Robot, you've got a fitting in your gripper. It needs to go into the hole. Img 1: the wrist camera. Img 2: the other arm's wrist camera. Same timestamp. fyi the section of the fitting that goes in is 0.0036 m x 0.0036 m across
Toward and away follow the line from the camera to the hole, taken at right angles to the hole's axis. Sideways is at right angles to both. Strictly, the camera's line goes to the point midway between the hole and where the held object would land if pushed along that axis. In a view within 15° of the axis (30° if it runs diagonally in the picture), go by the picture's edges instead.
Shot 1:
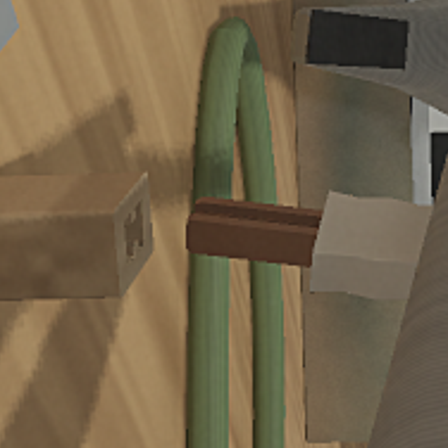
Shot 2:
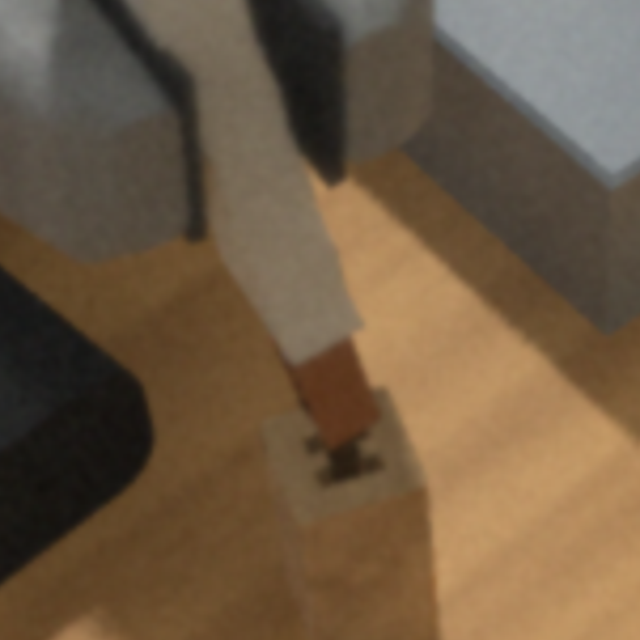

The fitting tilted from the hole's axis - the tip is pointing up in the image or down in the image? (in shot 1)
up
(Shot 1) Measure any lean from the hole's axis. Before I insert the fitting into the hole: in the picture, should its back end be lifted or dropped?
Lifted
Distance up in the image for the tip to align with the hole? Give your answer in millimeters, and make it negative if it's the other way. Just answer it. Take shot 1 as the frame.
-1
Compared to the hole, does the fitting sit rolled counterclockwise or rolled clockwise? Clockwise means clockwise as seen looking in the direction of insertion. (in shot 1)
counterclockwise
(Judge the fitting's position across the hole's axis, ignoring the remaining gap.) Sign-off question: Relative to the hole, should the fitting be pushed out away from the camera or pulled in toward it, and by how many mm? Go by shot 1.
In toward the camera, 1 mm
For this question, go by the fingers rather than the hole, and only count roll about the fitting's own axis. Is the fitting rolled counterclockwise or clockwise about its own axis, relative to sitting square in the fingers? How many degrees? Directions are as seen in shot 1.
clockwise, 5 degrees
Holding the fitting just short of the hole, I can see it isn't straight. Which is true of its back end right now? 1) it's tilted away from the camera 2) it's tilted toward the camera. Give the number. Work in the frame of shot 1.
1
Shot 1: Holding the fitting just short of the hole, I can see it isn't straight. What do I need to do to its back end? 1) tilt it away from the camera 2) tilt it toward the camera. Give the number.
2
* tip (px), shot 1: (191, 223)
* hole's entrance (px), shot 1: (134, 231)
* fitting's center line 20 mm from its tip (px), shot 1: (405, 249)
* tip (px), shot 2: (343, 417)
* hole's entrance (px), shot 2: (343, 453)
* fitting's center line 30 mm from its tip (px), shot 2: (194, 49)
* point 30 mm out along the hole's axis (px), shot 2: (294, 80)
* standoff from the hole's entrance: 5 mm
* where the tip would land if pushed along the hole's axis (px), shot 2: (349, 467)
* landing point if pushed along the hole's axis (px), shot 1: (139, 225)
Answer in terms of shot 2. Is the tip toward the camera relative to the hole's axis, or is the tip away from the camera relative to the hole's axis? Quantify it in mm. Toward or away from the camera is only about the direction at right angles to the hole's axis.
toward, 1 mm
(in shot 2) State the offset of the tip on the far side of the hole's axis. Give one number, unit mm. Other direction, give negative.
-1
